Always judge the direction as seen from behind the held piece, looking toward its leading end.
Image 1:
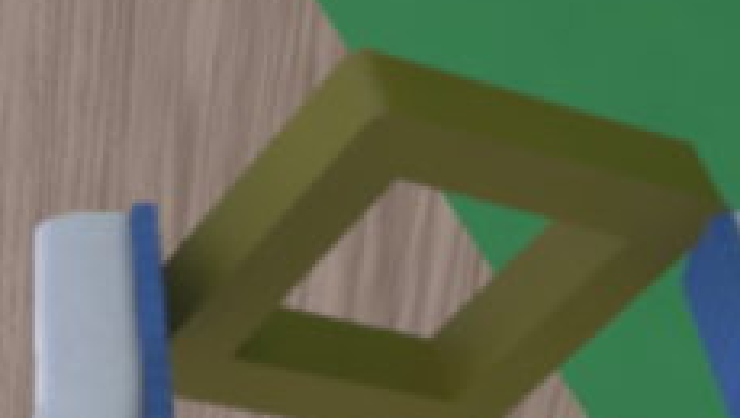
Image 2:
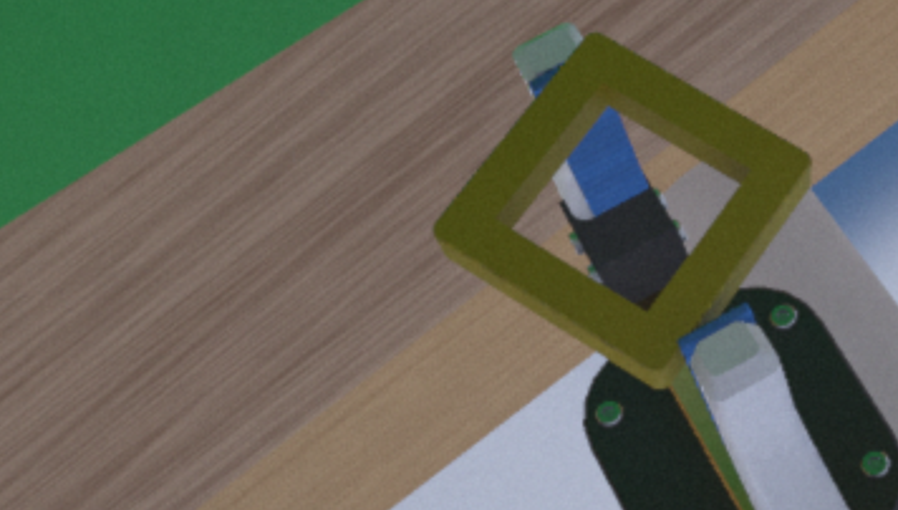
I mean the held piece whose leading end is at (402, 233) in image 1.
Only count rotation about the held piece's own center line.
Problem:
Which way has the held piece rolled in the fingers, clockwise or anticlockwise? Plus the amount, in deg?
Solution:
28° clockwise
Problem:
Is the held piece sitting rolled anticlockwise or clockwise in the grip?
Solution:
clockwise
